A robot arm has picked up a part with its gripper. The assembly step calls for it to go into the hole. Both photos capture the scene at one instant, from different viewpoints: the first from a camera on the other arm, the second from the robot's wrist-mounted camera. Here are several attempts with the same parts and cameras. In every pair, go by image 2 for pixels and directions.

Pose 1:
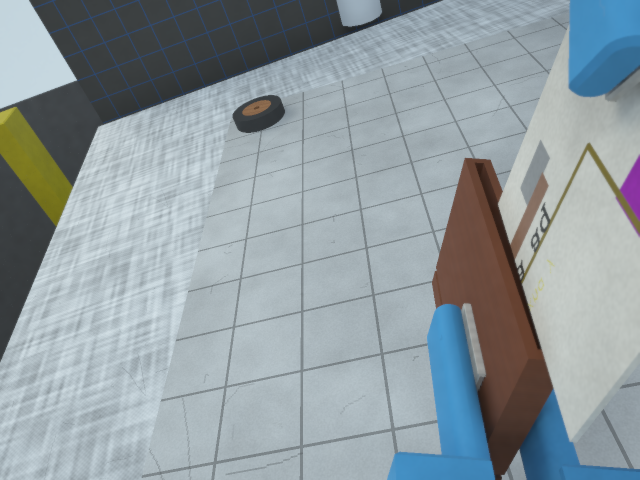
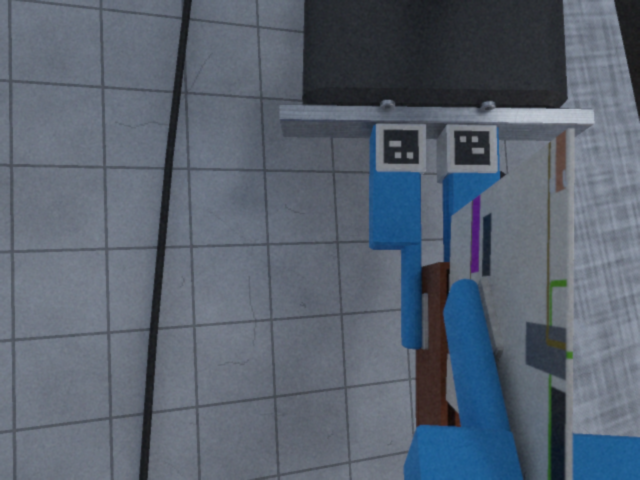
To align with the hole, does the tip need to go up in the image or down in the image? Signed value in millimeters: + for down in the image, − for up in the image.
16.4
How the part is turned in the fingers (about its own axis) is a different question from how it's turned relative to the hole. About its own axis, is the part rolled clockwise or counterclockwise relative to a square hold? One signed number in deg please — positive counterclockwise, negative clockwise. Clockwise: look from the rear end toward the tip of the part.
0
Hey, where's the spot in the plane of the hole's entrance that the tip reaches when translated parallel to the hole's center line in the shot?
(450, 306)

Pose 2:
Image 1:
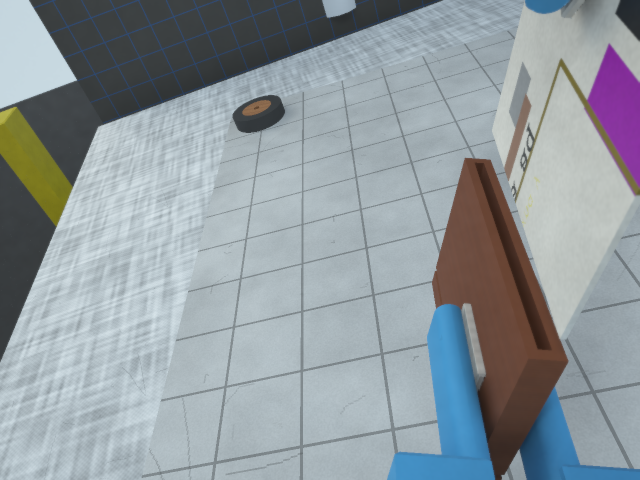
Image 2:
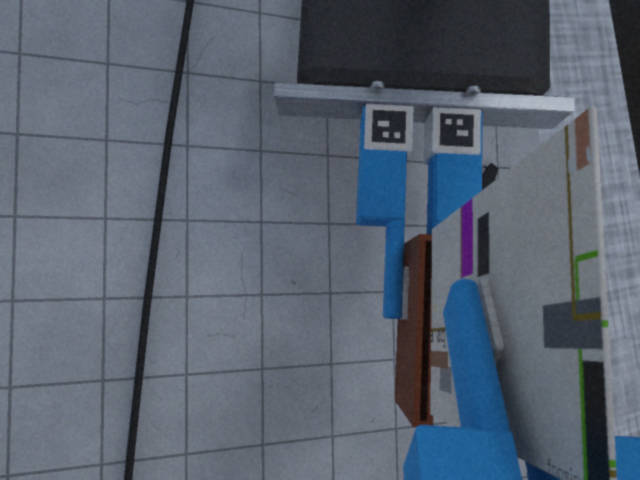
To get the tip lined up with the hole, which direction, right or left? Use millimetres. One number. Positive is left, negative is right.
0.4
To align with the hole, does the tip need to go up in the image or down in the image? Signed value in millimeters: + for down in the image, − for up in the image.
3.5
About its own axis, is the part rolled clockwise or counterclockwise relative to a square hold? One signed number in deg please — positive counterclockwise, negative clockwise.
0
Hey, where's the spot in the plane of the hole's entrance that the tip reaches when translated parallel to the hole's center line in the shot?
(427, 317)

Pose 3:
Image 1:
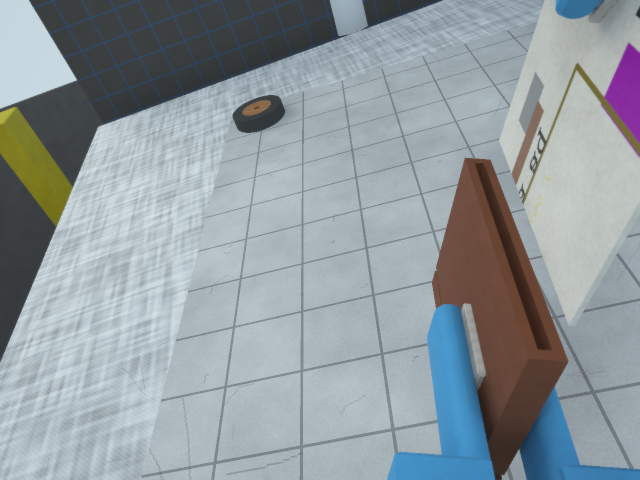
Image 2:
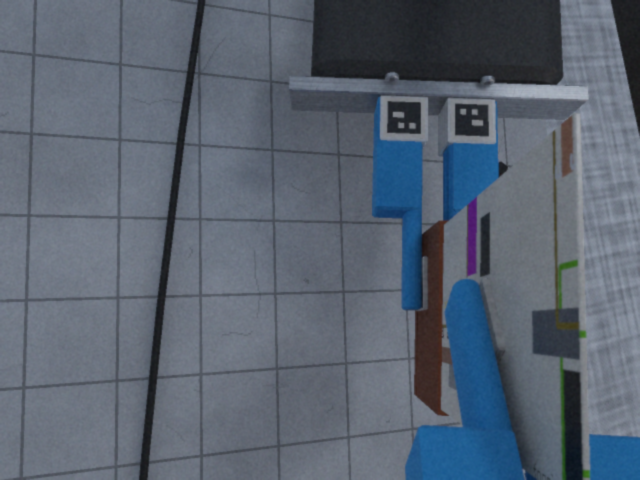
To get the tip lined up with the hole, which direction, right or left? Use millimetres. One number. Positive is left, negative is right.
-2.7
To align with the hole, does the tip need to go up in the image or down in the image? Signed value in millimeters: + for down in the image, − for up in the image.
0.4
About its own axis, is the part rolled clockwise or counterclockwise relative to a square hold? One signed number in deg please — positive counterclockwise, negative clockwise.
0
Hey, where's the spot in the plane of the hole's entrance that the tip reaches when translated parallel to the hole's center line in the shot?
(439, 314)

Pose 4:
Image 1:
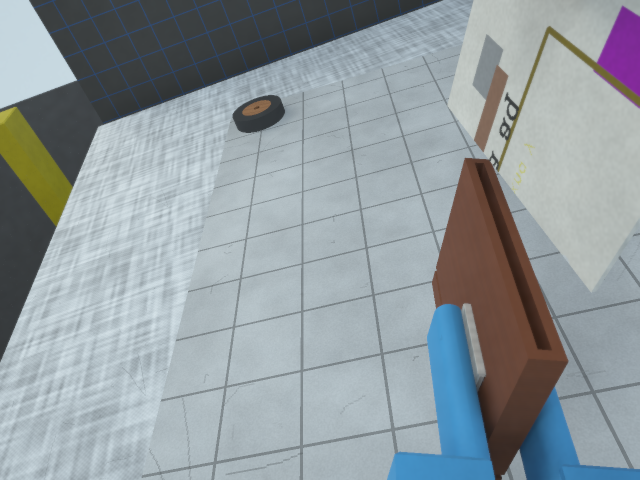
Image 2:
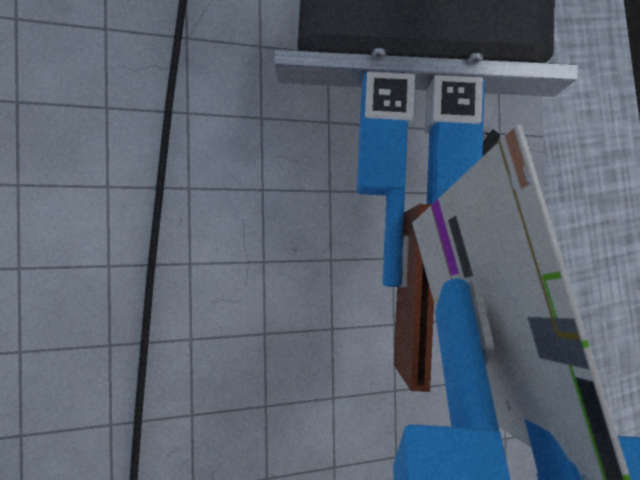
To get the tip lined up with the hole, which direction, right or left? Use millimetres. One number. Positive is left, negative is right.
1.7
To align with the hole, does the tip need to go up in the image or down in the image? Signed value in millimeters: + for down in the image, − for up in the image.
-3.0
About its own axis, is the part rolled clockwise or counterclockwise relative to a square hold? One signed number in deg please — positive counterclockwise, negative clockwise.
17
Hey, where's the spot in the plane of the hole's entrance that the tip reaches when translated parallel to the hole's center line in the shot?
(430, 306)

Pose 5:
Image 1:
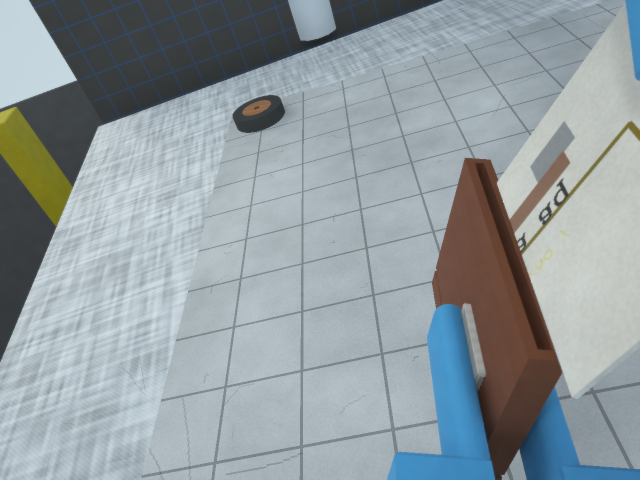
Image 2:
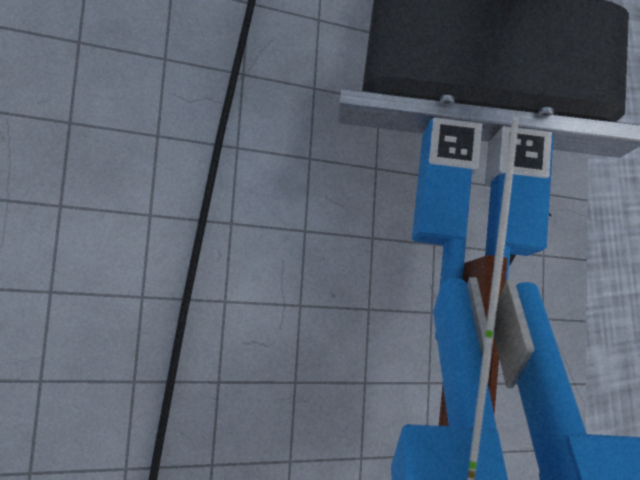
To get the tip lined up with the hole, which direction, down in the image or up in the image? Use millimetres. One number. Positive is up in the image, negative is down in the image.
-11.8
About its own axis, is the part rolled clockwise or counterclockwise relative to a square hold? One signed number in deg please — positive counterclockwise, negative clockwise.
-6
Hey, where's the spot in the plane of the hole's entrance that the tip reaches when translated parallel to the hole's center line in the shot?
(491, 315)

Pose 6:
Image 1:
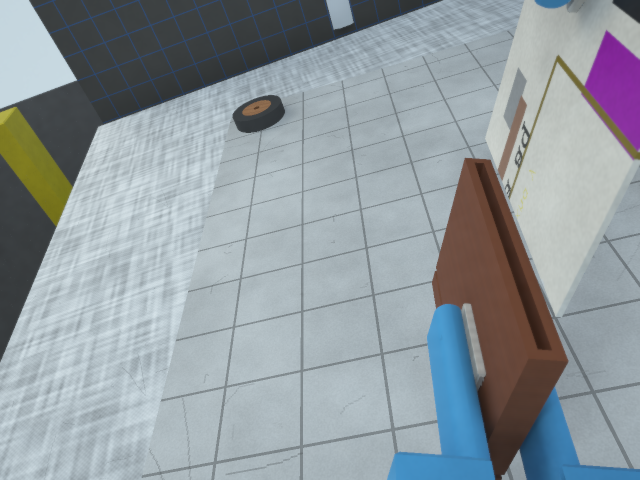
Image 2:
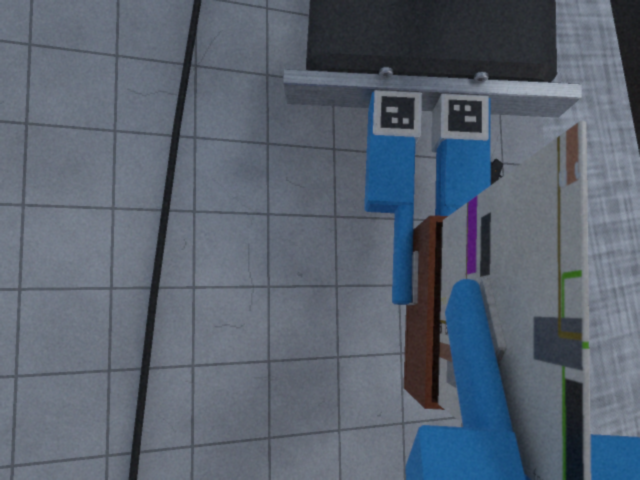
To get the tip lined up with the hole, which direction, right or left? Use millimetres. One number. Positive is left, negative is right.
0.0
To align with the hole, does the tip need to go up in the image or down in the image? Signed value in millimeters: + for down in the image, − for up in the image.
0.0
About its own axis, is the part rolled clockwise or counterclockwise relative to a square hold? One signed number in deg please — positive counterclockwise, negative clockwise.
0
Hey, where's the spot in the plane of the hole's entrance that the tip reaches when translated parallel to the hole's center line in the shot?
(437, 310)
